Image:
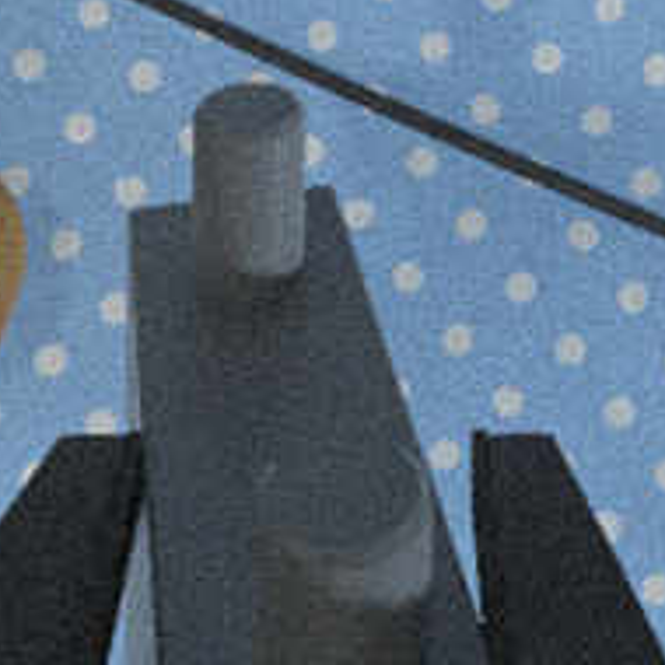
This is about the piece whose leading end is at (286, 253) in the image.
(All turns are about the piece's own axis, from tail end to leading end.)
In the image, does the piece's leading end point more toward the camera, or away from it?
toward
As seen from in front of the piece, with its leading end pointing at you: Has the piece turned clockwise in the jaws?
no
